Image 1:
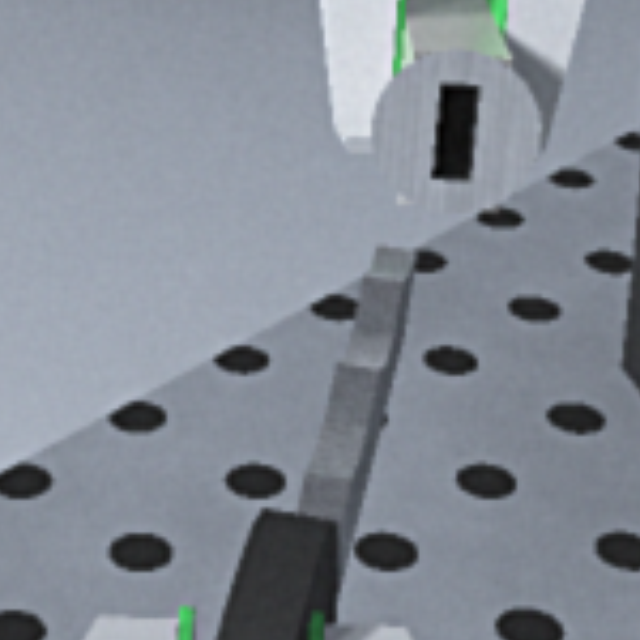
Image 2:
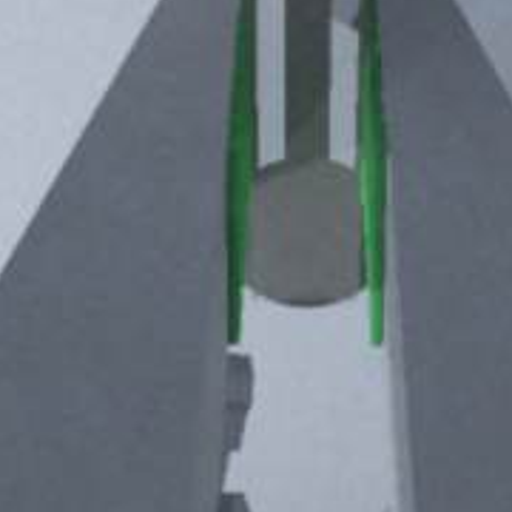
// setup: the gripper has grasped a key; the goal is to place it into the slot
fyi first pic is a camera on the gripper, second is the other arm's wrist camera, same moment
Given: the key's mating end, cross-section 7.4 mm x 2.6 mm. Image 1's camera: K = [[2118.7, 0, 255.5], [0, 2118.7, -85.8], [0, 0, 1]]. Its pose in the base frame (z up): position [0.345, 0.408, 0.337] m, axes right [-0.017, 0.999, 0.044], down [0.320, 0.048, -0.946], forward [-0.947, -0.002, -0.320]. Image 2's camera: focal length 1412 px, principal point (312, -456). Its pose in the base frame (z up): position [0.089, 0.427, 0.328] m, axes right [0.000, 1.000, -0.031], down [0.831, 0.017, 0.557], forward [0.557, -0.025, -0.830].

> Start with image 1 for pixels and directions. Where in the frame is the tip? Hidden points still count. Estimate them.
(395, 261)

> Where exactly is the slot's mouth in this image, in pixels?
(455, 132)

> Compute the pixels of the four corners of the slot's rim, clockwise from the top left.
(439, 82), (480, 85), (471, 182), (430, 179)

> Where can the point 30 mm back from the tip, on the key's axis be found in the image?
(313, 566)

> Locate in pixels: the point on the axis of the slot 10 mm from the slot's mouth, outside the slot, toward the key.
(466, 170)

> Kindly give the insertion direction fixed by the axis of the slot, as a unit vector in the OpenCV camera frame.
[0.01, -0.18, 0.98]

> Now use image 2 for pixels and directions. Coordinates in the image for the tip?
(238, 387)

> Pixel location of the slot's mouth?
(306, 227)

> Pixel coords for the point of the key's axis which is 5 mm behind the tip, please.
(229, 407)

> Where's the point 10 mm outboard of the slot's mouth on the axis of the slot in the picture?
(305, 315)

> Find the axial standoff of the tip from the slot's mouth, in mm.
23.2 mm

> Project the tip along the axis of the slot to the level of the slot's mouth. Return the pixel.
(233, 195)

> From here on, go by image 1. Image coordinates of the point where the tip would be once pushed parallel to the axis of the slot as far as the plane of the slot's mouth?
(380, 161)

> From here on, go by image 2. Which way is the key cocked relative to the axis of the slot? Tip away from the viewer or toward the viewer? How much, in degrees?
toward, 16.4°

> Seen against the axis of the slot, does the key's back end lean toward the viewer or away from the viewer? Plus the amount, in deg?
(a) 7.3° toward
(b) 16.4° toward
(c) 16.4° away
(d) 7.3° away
c

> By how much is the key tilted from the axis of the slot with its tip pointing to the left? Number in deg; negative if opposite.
-9.7

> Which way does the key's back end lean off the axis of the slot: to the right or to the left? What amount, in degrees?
left, 9.7°

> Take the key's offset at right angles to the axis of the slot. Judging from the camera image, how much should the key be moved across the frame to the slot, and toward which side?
5.6 mm toward the right

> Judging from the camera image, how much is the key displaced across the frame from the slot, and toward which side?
5.6 mm toward the left

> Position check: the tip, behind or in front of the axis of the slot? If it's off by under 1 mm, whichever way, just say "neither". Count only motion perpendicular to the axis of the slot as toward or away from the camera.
behind

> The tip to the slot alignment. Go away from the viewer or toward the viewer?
toward
